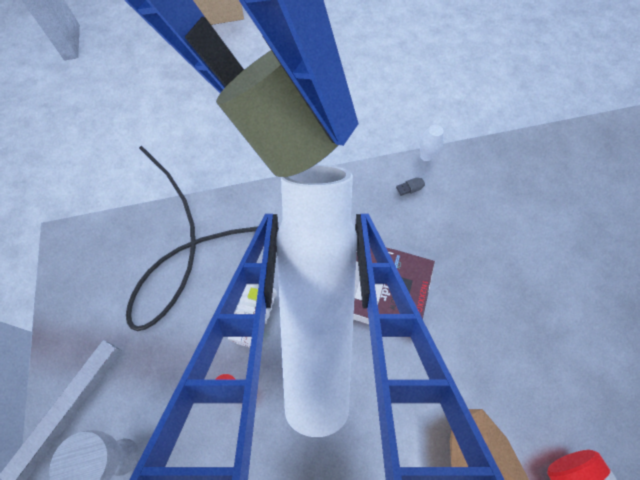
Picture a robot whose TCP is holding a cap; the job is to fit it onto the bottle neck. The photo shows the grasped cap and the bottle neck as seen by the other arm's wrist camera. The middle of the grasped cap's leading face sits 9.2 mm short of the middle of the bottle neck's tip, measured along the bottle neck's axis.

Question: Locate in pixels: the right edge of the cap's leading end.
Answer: x=350, y=121
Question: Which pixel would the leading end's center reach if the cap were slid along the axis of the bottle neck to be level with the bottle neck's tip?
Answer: x=310, y=175
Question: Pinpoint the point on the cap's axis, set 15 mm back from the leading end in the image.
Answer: x=281, y=104
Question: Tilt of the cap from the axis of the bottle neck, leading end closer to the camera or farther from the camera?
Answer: Farther
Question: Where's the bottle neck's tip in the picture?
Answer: x=316, y=174
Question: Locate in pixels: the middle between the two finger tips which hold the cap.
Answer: x=300, y=124
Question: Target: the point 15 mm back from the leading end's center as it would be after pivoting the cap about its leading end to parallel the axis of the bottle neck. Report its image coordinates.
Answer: x=309, y=93
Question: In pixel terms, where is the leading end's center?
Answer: x=310, y=145
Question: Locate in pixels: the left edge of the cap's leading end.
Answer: x=272, y=167
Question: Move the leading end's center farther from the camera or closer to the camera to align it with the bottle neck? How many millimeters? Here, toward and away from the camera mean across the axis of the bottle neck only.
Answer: 1 mm farther
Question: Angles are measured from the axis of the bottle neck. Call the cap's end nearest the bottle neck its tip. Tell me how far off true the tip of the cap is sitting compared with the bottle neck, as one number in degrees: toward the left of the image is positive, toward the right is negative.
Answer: -32.3°
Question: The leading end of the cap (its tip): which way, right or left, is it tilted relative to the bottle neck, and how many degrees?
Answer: Right, 32.3°
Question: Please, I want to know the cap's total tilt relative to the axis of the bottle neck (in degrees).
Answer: 34.6
